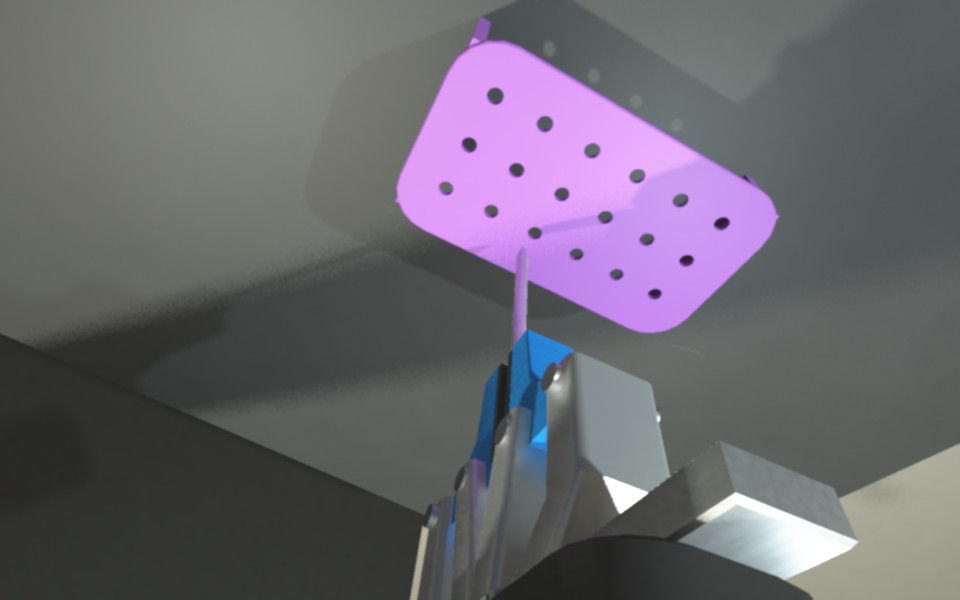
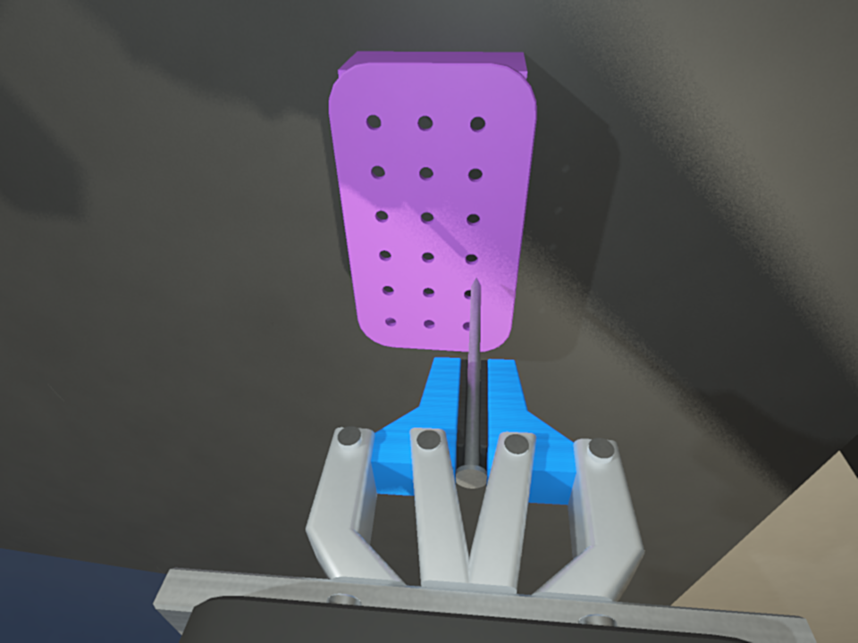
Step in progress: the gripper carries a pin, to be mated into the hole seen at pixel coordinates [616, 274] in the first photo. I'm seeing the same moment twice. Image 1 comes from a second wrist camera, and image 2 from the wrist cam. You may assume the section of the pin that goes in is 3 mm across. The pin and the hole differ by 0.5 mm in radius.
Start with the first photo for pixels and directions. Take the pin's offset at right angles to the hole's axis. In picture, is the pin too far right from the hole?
No
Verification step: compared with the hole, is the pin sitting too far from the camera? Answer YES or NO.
NO
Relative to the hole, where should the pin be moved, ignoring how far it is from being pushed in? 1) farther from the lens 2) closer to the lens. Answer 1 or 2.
1
